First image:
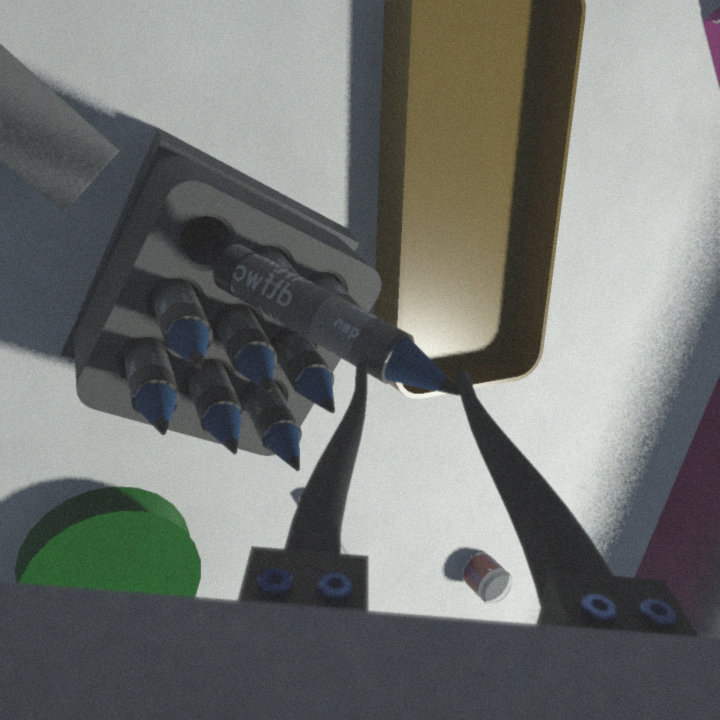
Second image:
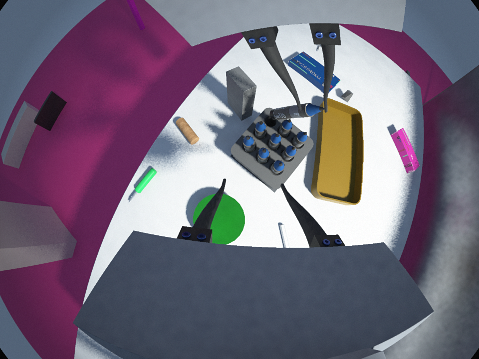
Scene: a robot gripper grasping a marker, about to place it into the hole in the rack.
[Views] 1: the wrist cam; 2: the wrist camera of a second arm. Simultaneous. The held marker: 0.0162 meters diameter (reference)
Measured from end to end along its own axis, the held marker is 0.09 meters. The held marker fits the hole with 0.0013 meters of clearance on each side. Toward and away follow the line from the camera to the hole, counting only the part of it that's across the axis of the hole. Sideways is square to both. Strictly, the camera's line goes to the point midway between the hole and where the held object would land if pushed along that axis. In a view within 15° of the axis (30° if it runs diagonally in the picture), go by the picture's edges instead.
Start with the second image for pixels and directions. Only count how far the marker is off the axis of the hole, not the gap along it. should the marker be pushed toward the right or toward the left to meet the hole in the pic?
toward the left
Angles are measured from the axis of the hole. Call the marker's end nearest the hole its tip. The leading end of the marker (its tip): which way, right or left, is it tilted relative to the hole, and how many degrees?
Left, 33°
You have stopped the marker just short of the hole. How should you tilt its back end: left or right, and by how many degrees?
Left, 33°
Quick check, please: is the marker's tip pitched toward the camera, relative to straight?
No
